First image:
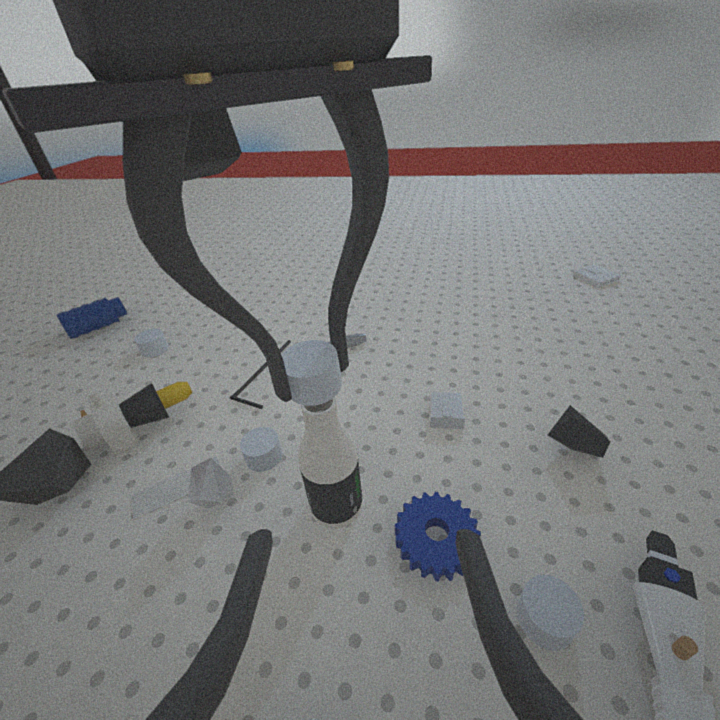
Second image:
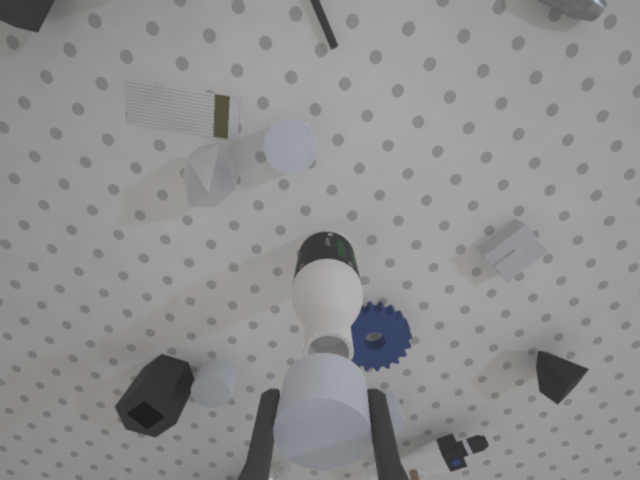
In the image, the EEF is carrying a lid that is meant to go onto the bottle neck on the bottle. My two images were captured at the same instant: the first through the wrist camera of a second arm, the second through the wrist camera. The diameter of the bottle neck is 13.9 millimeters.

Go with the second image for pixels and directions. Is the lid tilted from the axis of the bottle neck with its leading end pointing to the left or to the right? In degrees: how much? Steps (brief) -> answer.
Leading end at [324, 385]
10 mm back along its center line: [322, 420]
If it were straight, that would be at [325, 420]
The difference has a component of 2.2 px to the left
At about 4.59 px/mm, that's 2.2 / 4.59 = 0.5 mm
Its rear end leans asin(0.5 / 10) = 3° that way, so its leading end points to the right
Answer: Right, 3 degrees
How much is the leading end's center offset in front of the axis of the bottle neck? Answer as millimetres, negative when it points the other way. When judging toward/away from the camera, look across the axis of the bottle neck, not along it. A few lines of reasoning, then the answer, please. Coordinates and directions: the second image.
The second image: leading end at [324, 385], bottle neck at [328, 353]
The first image: leading end at [314, 385], bottle neck at [318, 402]
Let g be the gap along the axis, d the offset away from the second image's camera, and s the offset to the right in the second image
s ≈ -1.0 mm
In the second image it looks 7.6 mm out along the axis: 0.63 g + 0.77 d + 0.01 s = 7.6
In the first image it looks 6.1 mm out along the axis: 0.73 g - 0.61 d + 0.32 s = 6.1
Solving: g = 10.1 mm, d = 1.6 mm
Answer: -1.6
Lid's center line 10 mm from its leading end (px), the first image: [309, 365]
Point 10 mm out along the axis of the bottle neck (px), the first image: [314, 383]
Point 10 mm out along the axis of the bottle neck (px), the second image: [328, 380]
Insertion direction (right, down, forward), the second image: [0.00, -0.35, 0.94]
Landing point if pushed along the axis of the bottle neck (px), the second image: [324, 357]
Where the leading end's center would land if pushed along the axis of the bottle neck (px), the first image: [318, 405]
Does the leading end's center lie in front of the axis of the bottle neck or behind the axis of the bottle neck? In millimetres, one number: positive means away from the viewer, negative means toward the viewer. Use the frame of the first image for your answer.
-1.9
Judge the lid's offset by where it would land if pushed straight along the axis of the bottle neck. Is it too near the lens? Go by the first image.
Yes
